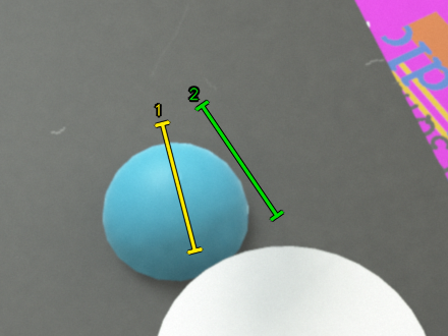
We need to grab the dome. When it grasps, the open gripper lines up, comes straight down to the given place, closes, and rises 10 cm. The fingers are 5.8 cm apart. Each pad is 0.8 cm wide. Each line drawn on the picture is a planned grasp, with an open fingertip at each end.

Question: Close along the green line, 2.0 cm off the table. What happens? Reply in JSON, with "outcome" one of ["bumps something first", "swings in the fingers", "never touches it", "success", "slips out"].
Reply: {"outcome": "never touches it"}
